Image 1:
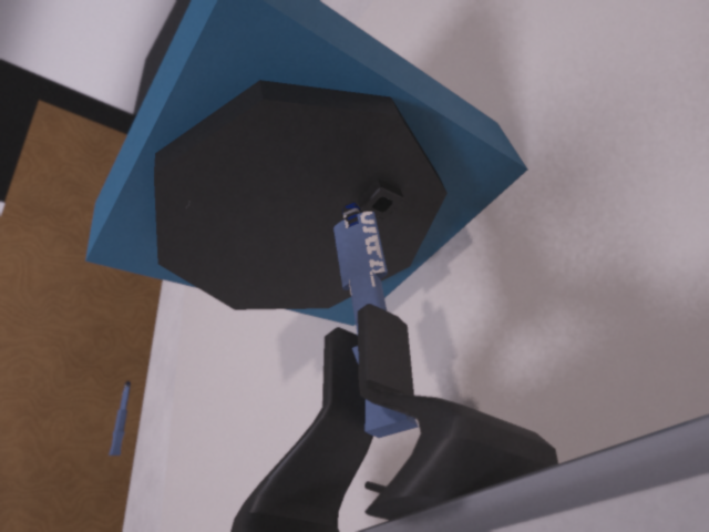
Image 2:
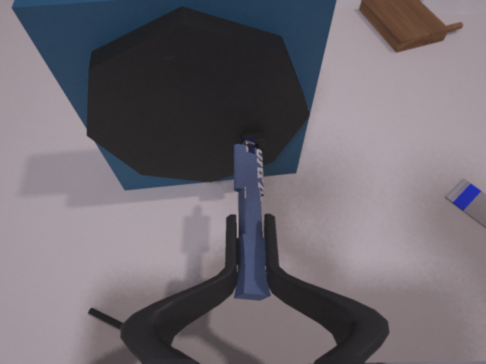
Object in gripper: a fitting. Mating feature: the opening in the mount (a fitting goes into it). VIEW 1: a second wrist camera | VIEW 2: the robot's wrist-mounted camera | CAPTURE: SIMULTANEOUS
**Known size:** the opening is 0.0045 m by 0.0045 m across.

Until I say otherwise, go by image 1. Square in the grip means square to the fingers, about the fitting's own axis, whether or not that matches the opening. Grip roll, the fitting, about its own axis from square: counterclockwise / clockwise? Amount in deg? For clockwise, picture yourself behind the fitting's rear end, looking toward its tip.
Clockwise, 26 degrees
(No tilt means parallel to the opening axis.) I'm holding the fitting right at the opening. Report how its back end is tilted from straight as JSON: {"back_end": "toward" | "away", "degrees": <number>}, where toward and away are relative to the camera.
{"back_end": "away", "degrees": 3}
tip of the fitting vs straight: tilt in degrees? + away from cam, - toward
-3°
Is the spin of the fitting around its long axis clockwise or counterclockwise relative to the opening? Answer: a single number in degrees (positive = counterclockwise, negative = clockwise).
-26
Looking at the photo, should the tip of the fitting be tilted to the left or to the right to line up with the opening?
To the left.
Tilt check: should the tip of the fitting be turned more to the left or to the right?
left
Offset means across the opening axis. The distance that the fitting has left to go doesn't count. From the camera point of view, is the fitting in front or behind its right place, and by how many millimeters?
In front, 5.9 mm
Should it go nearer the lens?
No
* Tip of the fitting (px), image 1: [350, 204]
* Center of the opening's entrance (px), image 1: [382, 204]
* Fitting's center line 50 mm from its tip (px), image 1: [384, 389]
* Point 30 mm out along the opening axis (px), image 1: [413, 293]
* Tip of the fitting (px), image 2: [247, 137]
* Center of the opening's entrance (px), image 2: [253, 147]
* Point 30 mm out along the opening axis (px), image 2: [264, 215]
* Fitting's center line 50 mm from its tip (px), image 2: [251, 269]
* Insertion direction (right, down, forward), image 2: [-0.11, -0.85, 0.51]
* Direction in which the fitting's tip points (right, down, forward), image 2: [-0.01, -0.86, 0.52]
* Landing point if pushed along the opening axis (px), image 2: [247, 132]
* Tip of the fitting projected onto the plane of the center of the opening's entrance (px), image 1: [349, 199]
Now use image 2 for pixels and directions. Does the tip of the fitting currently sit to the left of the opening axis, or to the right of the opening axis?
Left
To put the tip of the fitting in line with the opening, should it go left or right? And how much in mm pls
Right, 1.5 mm
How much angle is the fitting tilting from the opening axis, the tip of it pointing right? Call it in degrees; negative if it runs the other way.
6
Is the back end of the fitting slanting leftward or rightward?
It slants leftward.
